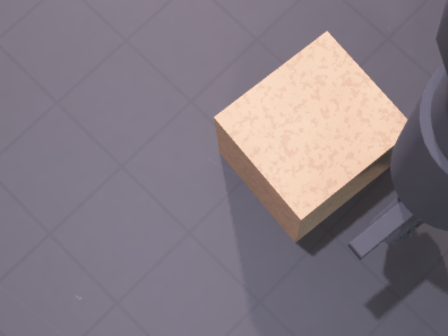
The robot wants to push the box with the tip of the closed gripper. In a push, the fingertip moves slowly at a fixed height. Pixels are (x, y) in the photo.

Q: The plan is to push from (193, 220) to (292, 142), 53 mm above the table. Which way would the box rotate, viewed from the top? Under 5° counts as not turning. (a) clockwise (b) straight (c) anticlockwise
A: b
